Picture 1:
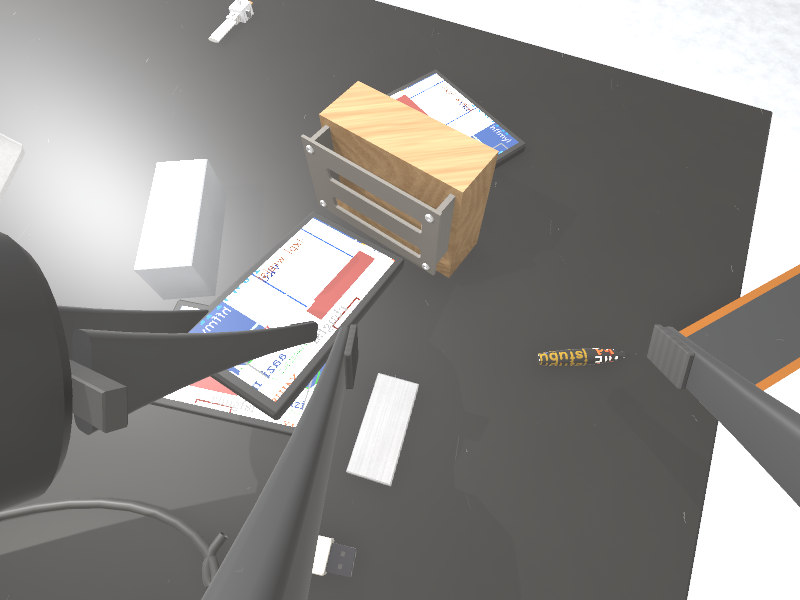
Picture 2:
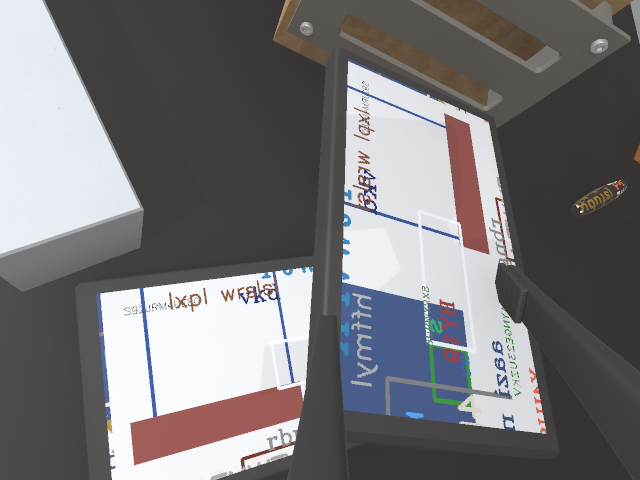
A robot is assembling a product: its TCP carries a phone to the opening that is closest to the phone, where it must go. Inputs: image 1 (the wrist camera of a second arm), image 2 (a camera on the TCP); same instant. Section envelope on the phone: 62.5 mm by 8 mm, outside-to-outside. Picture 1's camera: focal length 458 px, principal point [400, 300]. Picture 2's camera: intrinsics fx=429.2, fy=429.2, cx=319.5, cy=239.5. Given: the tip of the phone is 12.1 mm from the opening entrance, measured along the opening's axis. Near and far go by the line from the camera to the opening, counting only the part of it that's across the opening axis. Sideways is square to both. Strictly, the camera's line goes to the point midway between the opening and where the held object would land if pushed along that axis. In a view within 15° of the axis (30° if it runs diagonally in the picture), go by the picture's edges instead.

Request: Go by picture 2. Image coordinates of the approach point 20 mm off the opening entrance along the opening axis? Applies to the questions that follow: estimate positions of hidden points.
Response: [417, 113]

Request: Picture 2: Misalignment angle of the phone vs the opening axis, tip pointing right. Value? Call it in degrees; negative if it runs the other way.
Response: -9

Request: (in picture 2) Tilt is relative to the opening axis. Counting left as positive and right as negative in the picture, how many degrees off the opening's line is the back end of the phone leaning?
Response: -9°

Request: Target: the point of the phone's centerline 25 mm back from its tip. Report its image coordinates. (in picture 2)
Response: [419, 148]

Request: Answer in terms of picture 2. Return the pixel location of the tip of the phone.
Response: [414, 90]

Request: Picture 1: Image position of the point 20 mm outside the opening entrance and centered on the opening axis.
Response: [353, 250]

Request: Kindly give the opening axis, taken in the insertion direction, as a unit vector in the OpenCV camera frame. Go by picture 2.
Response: [0.20, -0.91, 0.36]

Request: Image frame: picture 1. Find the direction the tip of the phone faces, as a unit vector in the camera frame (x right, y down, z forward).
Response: [0.52, -0.67, 0.54]

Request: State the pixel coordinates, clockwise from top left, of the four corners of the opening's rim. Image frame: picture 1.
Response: [332, 196], [419, 249], [419, 258], [334, 206]

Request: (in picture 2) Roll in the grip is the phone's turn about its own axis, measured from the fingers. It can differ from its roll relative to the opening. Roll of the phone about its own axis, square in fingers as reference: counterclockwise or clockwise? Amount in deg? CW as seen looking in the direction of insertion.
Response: 25 deg clockwise

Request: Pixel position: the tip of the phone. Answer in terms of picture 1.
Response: [358, 237]

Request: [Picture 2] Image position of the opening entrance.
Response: [423, 66]

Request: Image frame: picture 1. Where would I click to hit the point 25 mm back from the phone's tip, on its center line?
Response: [332, 265]

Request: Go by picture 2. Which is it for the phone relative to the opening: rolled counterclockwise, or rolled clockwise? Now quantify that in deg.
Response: 1 deg clockwise

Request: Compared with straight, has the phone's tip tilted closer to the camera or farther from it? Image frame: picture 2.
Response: Farther from the camera.

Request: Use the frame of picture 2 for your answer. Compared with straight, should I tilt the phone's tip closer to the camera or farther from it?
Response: Closer to the camera.

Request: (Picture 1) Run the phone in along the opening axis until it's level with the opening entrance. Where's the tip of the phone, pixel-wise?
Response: [371, 223]

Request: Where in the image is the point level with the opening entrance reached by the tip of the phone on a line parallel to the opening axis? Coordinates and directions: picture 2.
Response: [419, 62]

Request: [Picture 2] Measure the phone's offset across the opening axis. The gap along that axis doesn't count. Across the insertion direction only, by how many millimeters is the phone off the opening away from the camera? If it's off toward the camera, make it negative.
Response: -1.9 mm

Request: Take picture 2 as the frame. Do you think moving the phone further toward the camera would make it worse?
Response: Yes

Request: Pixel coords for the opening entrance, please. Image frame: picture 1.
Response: [375, 226]
